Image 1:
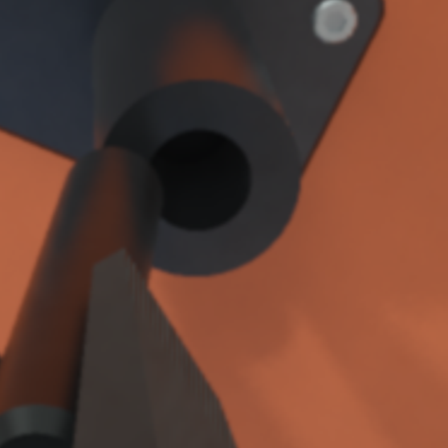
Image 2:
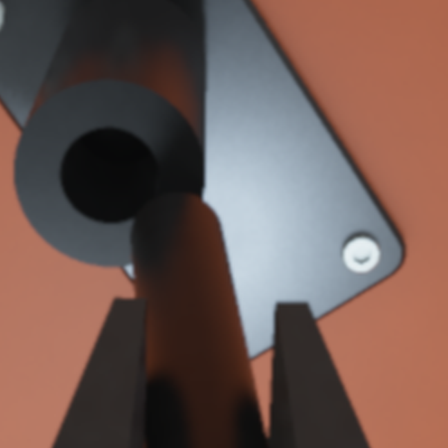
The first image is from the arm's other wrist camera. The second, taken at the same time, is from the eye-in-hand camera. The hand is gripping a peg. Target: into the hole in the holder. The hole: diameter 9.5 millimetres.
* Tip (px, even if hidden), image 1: (113, 192)
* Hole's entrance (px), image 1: (198, 181)
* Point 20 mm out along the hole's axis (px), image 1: (215, 261)
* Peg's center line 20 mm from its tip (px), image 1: (92, 272)
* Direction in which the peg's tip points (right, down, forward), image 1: [0.09, -0.43, 0.90]
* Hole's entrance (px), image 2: (109, 176)
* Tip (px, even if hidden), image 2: (176, 231)
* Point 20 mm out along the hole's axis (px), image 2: (95, 246)
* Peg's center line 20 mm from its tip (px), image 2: (189, 324)
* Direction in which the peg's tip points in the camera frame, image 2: [-0.07, -0.49, 0.87]
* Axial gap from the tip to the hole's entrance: 3.7 mm
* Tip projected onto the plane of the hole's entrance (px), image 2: (176, 219)
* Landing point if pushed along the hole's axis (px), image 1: (112, 179)
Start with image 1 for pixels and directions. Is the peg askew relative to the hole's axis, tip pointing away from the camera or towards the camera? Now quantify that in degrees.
2° away
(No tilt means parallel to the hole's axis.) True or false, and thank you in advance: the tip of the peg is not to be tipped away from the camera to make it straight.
True
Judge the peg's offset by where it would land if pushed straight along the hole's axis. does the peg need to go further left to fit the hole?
no
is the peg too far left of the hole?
yes
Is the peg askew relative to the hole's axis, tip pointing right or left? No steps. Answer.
Right
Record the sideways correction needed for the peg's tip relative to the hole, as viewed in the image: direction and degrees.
Left, 5°
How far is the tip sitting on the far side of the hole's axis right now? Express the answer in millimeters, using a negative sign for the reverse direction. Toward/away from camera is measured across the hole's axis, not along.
-1.3
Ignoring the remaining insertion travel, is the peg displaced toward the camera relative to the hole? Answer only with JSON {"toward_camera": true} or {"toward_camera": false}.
{"toward_camera": true}
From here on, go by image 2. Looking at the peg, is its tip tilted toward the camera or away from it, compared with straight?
toward
